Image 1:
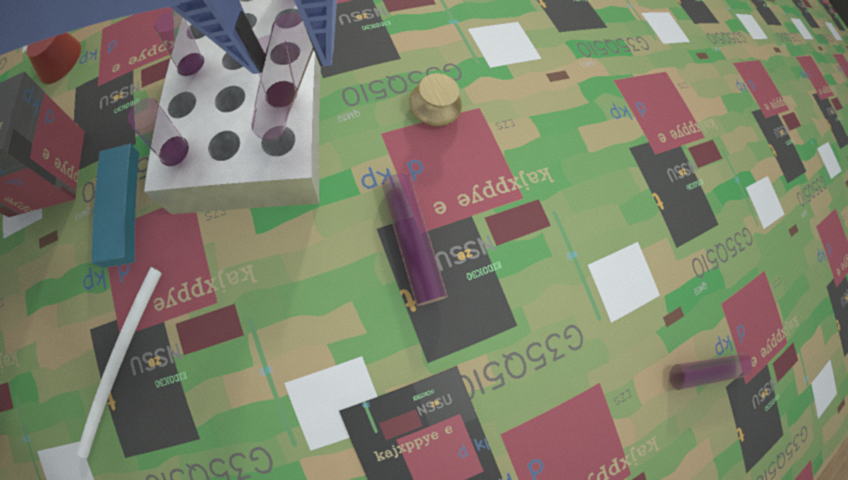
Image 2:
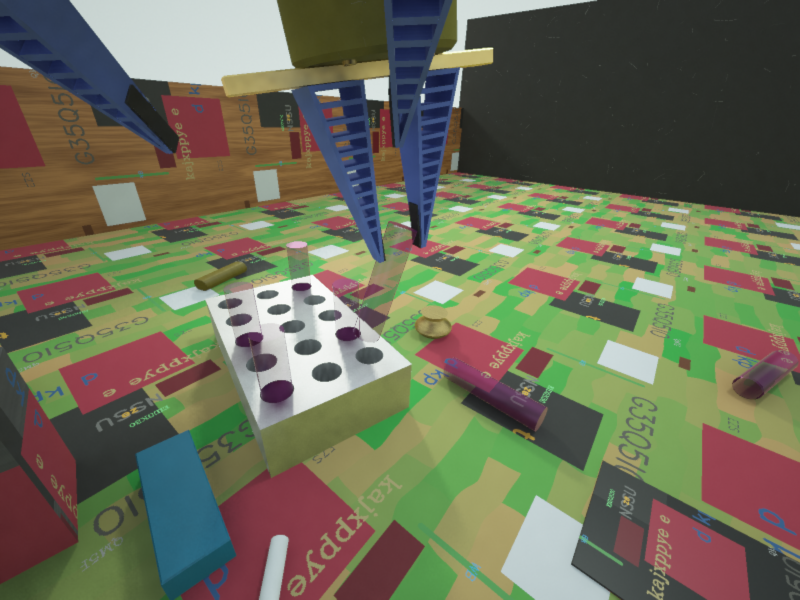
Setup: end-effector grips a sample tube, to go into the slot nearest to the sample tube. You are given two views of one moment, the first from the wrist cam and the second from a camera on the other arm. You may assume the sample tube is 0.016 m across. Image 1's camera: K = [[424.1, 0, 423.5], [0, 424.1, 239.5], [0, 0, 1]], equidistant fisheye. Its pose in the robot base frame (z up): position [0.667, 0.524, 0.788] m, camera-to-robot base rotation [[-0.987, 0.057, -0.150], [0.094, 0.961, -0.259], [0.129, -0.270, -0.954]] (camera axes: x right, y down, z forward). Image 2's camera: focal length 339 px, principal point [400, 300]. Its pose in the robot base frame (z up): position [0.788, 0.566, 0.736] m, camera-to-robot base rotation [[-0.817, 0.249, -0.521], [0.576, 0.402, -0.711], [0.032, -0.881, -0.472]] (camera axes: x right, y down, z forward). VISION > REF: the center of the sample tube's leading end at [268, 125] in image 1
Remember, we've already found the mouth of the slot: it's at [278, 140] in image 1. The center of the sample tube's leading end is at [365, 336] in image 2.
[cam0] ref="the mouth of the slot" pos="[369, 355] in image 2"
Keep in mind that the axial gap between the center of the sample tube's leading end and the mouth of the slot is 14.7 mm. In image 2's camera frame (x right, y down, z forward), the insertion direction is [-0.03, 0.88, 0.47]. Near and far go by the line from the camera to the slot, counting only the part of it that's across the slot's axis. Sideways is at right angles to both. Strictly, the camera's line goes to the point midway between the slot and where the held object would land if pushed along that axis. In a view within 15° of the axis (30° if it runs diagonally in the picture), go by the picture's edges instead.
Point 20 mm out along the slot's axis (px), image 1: [270, 119]
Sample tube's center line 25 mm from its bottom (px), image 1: [275, 96]
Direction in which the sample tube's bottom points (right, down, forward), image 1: [-0.44, 0.22, 0.87]
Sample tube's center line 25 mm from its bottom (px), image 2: [378, 298]
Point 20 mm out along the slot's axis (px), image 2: [369, 327]
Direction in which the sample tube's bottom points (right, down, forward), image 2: [-0.32, 0.89, 0.32]
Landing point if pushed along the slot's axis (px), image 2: [366, 356]
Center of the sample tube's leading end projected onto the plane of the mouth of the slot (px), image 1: [273, 140]
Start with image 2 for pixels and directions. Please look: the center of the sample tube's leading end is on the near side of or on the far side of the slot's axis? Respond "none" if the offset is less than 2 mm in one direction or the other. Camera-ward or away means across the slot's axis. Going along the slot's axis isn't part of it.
none
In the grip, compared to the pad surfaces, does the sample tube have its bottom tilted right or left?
Left
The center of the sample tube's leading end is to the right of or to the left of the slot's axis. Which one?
Left
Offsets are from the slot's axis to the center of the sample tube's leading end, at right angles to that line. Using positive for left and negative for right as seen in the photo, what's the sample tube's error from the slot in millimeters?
+2.0 mm
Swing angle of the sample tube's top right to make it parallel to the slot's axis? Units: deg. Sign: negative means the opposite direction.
-18
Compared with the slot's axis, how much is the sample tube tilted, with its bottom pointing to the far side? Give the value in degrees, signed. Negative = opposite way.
-7
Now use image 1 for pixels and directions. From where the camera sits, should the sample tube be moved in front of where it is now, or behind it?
in front
